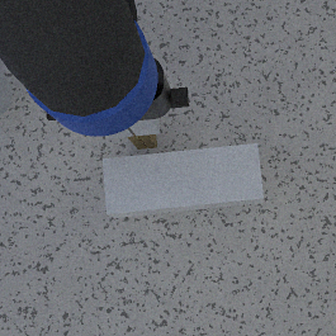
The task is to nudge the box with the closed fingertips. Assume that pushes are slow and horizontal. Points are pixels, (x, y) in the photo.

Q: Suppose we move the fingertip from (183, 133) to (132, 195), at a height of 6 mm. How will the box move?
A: It slides, and turns counterclockwise by about 25° (seen from above).
